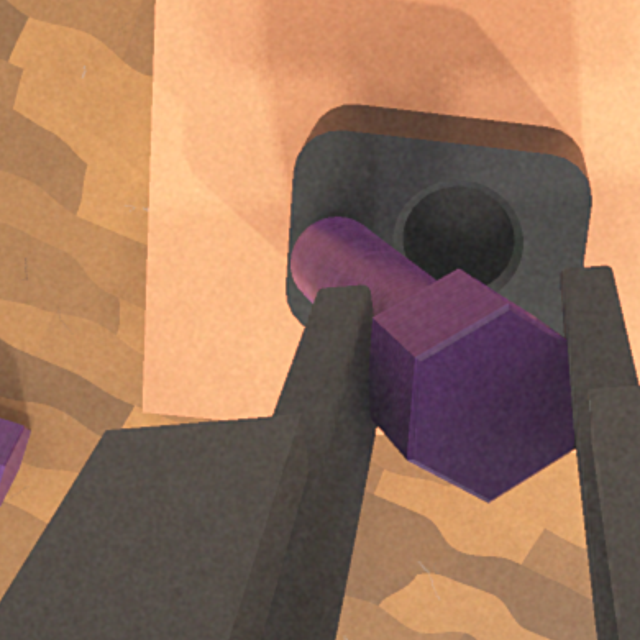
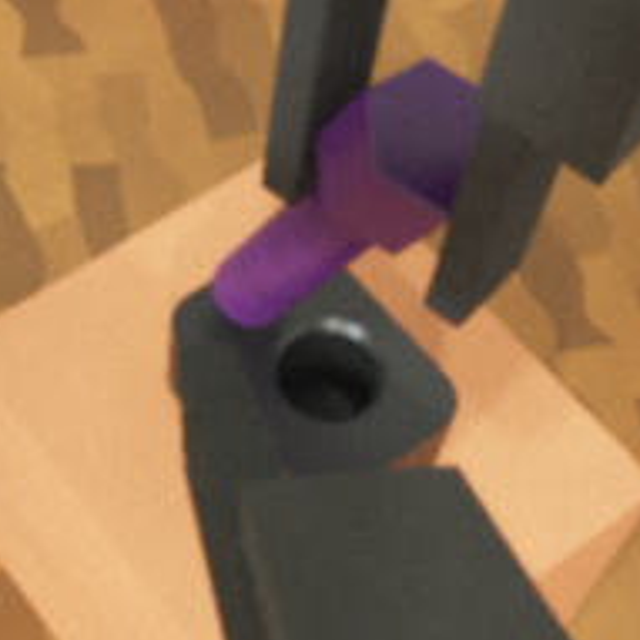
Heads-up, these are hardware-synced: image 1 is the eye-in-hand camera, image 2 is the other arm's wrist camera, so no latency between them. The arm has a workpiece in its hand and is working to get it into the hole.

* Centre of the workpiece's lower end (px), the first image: (335, 261)
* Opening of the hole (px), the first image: (458, 242)
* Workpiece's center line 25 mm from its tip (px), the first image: (387, 307)
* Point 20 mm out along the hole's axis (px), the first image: (454, 287)
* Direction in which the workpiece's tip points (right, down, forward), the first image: [-0.43, -0.25, 0.87]
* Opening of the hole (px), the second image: (328, 369)
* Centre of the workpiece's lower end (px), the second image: (250, 287)
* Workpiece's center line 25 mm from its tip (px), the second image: (313, 237)
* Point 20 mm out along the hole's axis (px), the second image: (344, 303)
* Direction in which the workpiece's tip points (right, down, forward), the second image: [-0.31, 0.25, 0.92]
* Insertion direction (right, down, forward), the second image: [-0.01, 0.49, 0.87]
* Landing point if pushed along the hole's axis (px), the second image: (247, 304)
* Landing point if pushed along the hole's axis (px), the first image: (339, 250)

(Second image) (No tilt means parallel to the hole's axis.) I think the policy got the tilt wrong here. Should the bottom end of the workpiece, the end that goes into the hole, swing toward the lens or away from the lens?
toward

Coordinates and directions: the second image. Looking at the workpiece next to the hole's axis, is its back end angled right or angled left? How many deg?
Right, 19.6 degrees

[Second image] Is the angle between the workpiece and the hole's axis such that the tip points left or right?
Left

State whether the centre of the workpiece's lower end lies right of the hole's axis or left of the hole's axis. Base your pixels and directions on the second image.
Left

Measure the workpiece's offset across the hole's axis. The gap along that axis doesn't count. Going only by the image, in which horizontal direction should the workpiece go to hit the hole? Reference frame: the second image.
Rightward

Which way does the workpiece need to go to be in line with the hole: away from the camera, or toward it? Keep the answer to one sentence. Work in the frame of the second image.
It needs to go toward the camera.

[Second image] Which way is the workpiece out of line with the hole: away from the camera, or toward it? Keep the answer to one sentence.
It is out of line away from the camera.
